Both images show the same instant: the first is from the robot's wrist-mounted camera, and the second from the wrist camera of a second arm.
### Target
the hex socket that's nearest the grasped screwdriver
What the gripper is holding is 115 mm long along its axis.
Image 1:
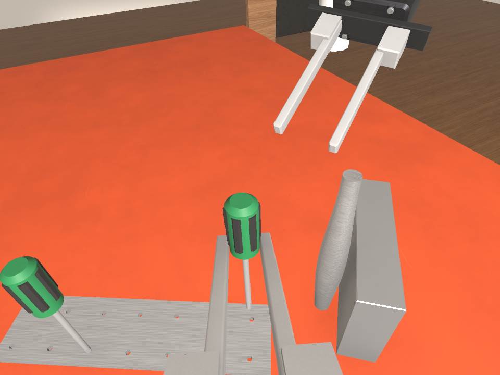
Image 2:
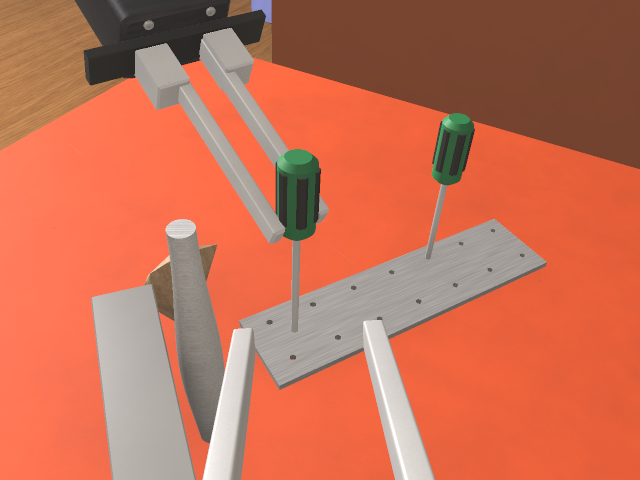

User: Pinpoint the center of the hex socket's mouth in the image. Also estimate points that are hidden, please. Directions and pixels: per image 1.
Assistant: (251, 319)

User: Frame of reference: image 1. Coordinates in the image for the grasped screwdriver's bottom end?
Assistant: (248, 307)

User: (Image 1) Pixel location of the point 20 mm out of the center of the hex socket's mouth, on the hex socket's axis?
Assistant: (251, 307)

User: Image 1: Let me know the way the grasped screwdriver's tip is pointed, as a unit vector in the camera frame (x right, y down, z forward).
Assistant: [0.03, 0.73, 0.68]

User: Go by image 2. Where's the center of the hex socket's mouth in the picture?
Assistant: (292, 357)

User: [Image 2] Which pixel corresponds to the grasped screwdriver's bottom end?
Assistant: (294, 330)

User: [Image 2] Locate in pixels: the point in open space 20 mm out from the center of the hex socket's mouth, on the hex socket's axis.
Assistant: (293, 335)

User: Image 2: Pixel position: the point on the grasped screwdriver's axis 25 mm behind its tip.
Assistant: (295, 299)

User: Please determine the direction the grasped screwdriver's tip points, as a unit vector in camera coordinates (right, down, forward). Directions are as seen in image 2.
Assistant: [-0.04, 0.75, 0.66]

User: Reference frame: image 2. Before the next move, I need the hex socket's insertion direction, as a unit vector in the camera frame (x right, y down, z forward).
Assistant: [-0.04, 0.74, 0.67]

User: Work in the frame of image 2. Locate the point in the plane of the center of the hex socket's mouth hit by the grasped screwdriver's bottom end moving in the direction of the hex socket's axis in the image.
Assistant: (294, 354)

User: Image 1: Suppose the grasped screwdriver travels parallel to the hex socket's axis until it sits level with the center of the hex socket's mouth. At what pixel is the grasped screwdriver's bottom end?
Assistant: (249, 320)

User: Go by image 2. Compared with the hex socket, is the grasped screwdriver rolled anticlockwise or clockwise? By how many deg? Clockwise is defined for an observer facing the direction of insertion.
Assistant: Unclear from this view: probably between 6° clockwise and 36° anticlockwise. I'd look again from closer, or from another side.

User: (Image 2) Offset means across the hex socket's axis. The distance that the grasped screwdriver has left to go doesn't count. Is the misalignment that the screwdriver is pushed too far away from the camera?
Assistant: Yes

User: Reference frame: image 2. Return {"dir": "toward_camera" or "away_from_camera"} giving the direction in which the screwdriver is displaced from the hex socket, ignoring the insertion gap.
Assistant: {"dir": "away_from_camera"}

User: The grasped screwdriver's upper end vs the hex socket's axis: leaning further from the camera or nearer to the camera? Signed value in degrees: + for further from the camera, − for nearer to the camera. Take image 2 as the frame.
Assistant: 1

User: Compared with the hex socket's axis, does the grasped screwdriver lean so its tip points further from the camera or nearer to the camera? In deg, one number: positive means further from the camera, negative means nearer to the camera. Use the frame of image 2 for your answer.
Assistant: -1
